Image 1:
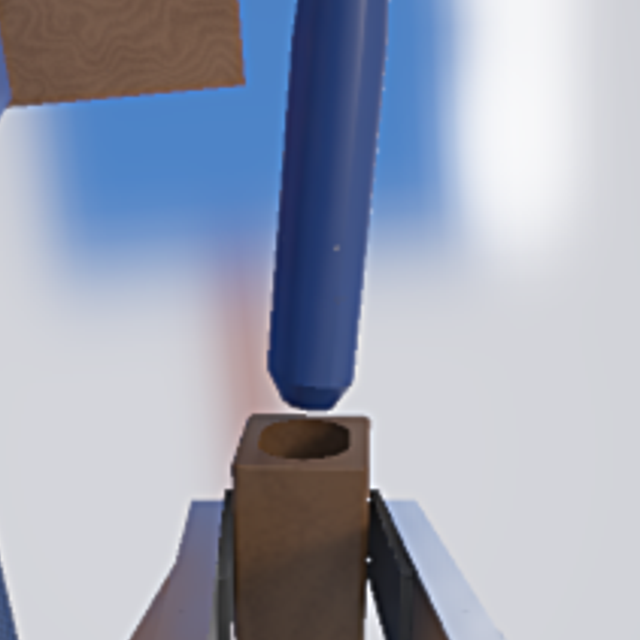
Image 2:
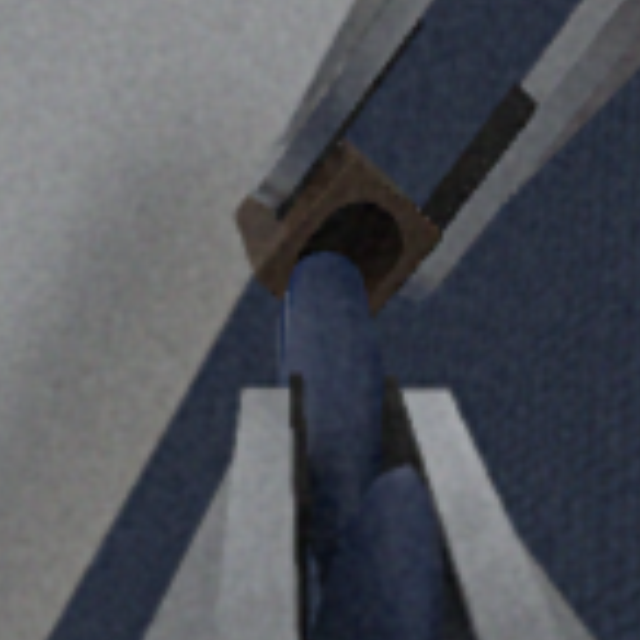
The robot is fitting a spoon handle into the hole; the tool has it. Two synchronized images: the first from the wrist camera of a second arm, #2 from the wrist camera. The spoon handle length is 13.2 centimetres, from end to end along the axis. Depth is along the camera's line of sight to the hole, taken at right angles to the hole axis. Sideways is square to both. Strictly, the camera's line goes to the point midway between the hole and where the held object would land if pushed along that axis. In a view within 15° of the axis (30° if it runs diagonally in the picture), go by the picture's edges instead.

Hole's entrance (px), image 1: [304, 438]
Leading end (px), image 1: [307, 403]
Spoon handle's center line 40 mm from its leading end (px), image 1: [334, 89]
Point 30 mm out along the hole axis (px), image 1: [305, 202]
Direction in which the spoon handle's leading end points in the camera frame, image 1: [-0.07, 0.95, 0.29]
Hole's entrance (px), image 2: [348, 256]
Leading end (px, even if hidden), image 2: [320, 297]
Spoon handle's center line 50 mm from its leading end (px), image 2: [332, 409]
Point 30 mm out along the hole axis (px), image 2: [383, 312]
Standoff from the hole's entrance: 3 mm
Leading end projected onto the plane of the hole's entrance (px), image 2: [318, 293]
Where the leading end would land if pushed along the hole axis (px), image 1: [307, 422]

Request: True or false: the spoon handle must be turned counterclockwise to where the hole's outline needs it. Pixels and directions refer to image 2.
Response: False

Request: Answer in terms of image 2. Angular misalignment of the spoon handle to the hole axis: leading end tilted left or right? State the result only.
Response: Right

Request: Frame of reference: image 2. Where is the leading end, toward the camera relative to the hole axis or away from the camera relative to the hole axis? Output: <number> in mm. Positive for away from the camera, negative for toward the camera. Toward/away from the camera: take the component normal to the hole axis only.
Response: 2

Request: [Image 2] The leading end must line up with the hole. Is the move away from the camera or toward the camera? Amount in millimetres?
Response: Toward, 2 mm

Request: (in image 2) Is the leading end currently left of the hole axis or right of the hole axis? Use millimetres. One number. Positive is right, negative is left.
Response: -6

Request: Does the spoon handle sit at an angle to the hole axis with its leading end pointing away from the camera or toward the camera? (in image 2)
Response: Away

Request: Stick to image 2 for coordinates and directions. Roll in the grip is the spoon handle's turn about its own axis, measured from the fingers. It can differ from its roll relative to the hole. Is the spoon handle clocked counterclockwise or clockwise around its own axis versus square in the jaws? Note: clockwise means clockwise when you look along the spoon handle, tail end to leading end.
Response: Clockwise
